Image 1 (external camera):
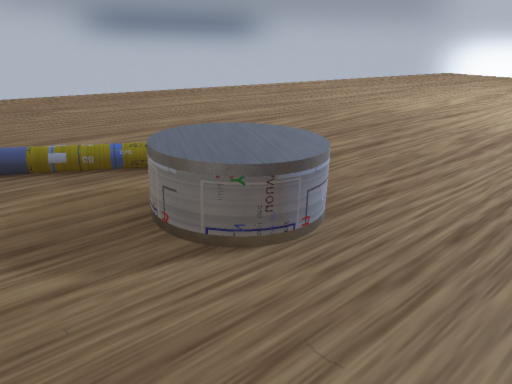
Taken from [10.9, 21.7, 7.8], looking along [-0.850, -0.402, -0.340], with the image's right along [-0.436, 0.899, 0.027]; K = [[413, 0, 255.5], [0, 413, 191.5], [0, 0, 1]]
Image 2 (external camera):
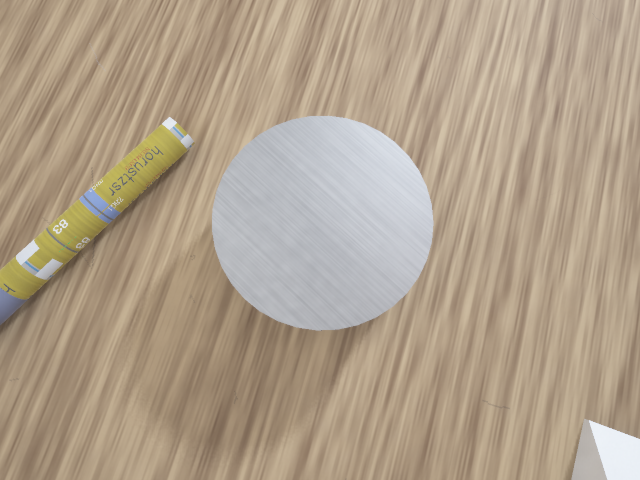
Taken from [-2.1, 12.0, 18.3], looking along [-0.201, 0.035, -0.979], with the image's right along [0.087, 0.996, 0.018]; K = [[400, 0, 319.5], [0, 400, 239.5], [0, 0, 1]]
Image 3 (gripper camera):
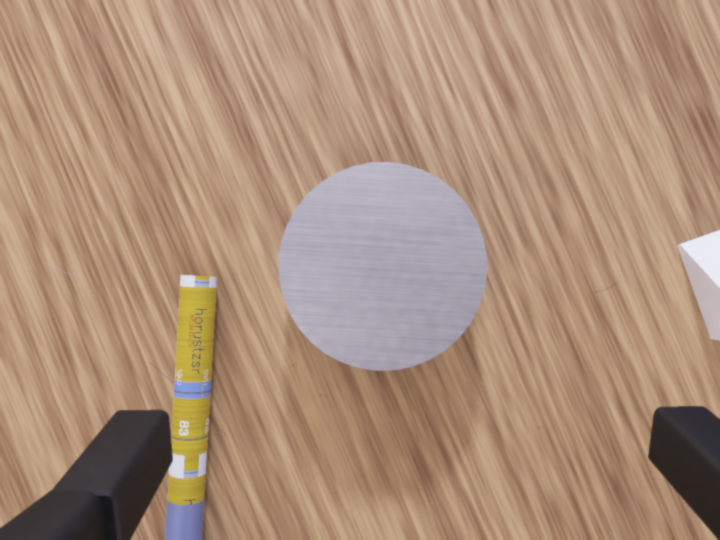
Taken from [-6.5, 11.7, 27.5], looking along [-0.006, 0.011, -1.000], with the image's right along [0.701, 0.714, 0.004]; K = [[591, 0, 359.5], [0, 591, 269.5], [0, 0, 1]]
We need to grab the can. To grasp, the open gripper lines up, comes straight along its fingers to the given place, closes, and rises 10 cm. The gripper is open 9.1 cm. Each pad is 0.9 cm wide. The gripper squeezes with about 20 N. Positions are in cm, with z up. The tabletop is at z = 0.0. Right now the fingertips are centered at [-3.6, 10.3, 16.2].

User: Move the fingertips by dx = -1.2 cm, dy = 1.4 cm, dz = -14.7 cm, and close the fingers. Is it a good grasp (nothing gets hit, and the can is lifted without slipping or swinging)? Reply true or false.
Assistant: true

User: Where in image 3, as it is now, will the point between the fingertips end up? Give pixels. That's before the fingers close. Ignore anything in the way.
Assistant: [383, 303]

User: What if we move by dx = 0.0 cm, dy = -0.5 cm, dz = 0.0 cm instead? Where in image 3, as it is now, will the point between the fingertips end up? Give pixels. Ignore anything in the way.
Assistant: [392, 450]

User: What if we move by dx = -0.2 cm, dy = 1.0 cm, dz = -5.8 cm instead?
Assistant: [414, 351]

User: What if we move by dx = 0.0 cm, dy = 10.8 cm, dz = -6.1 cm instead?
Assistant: [652, 123]

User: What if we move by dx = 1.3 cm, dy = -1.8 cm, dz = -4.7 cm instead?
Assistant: [381, 471]

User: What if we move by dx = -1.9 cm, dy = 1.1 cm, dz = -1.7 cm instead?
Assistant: [380, 317]
